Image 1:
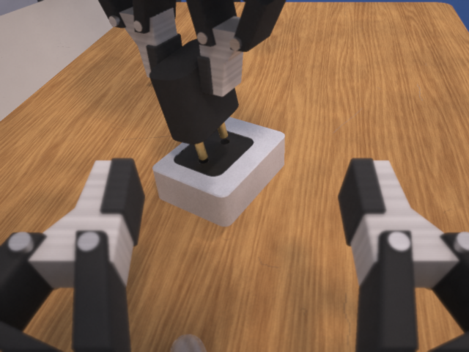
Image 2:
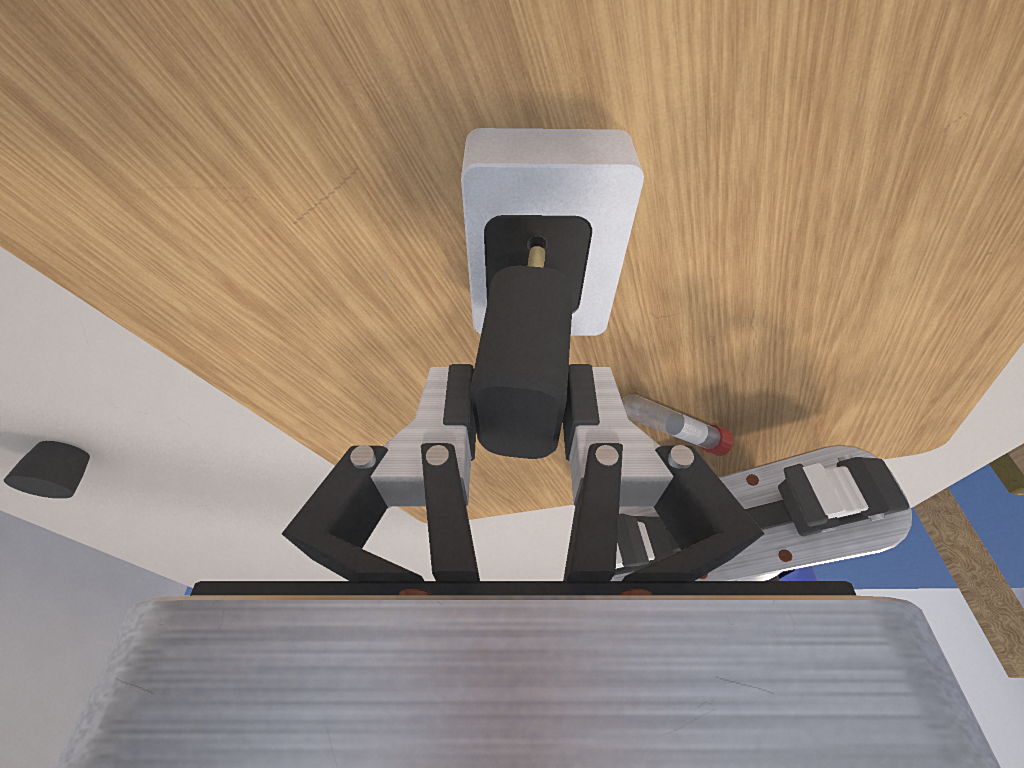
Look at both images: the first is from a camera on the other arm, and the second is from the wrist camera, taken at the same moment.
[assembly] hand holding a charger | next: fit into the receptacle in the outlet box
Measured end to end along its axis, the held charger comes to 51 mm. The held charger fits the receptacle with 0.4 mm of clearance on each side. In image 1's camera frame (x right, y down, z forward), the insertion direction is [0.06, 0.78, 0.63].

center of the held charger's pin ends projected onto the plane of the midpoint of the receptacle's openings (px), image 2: [536, 271]
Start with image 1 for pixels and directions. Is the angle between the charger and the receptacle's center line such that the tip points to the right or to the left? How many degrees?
9° right
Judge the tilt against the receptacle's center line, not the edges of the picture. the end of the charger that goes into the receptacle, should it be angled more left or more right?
left
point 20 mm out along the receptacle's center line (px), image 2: [537, 318]
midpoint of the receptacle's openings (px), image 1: [214, 150]
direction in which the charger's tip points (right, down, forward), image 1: [0.21, 0.76, 0.62]
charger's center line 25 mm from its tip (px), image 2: [527, 342]
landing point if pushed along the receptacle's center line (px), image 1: [214, 150]
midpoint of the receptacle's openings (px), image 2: [535, 271]
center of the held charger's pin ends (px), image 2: [536, 276]
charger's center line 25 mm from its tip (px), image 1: [201, 105]
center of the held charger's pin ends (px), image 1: [214, 147]
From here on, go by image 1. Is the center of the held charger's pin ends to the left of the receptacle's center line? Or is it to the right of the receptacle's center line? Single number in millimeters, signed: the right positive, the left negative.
+0.1
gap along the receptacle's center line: 2.1 mm
